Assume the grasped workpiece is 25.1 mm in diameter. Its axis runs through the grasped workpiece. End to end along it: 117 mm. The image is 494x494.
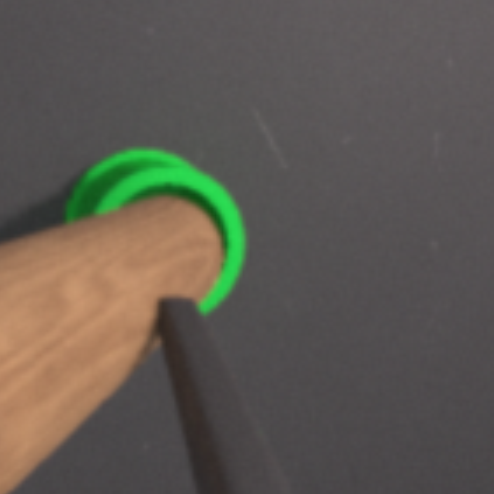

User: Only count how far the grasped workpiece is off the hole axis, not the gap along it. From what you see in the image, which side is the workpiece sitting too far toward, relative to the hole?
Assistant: The left
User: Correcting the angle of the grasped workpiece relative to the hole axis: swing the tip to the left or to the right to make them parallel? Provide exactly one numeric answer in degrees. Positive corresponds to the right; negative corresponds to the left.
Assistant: -25
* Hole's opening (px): (167,247)
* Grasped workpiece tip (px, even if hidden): (166,254)
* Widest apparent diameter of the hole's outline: 129 px
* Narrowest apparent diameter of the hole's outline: 123 px
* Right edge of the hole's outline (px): (228,247)
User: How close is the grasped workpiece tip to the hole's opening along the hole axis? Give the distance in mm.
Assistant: Can't tell exactly from this far: about 0 to 13 mm. A closer look would settle it.
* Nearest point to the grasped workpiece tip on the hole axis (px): (176,254)
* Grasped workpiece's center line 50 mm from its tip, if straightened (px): (233,307)
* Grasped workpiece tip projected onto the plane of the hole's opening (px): (157,247)
